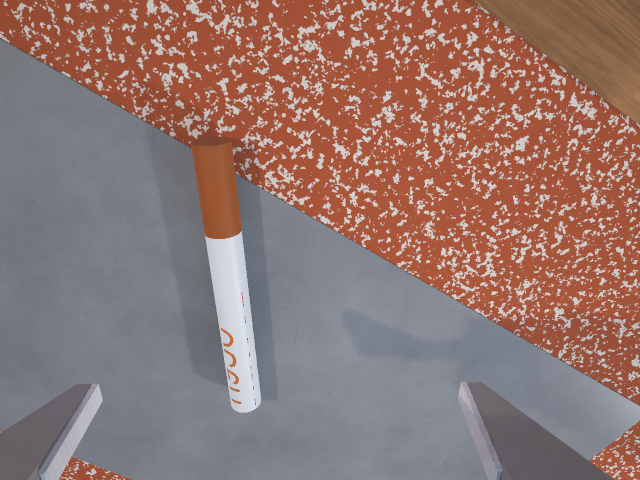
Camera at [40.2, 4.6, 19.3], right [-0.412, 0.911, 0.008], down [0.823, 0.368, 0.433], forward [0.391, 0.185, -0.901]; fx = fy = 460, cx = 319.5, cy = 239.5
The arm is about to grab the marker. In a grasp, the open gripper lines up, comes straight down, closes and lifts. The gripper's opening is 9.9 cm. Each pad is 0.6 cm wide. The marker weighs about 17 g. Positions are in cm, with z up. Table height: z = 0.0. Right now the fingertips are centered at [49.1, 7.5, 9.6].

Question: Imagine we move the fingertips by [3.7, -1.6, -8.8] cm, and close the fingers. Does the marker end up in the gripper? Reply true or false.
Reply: true
